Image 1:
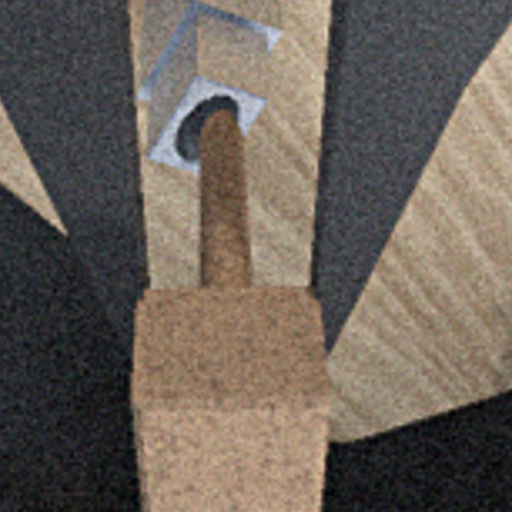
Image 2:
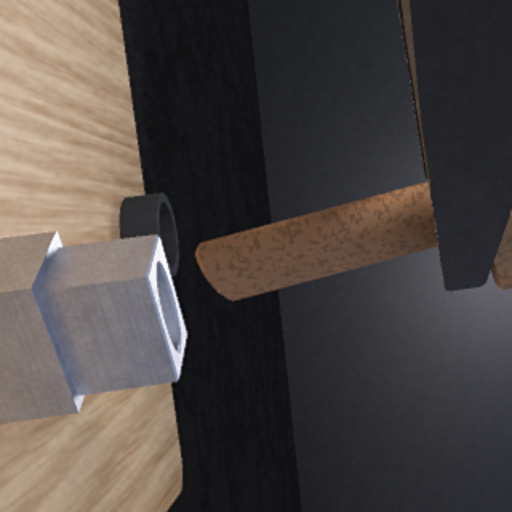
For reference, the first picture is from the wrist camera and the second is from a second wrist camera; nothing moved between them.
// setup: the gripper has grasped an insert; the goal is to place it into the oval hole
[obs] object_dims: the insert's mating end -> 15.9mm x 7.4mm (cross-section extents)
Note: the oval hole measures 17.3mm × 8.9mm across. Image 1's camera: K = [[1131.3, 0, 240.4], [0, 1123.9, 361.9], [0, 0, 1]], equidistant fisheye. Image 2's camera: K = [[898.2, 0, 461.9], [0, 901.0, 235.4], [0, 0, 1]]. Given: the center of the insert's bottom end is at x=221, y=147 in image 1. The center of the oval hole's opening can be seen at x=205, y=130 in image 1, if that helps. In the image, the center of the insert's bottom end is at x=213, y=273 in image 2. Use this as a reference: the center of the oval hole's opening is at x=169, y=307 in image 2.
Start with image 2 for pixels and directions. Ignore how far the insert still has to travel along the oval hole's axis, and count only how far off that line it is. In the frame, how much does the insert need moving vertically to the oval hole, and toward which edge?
4.7 mm, toward the bottom edge
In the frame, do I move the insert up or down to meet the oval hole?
down
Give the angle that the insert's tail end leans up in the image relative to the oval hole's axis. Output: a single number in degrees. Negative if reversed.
7
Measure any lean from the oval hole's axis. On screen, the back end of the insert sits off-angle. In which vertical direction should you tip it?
Down
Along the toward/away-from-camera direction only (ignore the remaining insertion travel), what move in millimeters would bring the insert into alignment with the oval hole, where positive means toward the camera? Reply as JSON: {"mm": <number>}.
{"mm": -2.5}
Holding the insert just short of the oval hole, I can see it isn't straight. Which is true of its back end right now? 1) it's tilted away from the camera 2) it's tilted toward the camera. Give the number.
2
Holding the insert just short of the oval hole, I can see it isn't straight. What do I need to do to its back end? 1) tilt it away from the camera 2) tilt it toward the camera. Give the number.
1
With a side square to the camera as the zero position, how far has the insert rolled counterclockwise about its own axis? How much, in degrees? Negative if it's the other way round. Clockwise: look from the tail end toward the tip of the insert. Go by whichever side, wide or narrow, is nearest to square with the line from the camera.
-34
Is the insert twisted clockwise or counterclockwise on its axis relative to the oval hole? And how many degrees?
25° counterclockwise
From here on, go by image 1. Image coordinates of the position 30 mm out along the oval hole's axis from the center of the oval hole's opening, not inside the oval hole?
x=203, y=269
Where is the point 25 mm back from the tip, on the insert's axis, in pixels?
x=224, y=245
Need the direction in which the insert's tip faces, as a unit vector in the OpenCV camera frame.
[-0.03, -0.71, 0.70]
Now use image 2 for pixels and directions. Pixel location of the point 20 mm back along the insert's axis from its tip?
x=325, y=243
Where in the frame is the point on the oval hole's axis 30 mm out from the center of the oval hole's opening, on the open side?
x=344, y=283
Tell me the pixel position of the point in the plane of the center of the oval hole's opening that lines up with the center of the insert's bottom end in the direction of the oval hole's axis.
x=162, y=280
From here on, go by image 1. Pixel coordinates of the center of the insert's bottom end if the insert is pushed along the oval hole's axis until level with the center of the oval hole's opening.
x=221, y=111
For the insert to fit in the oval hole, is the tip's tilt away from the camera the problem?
Yes
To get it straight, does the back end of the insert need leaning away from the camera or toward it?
Away from the camera
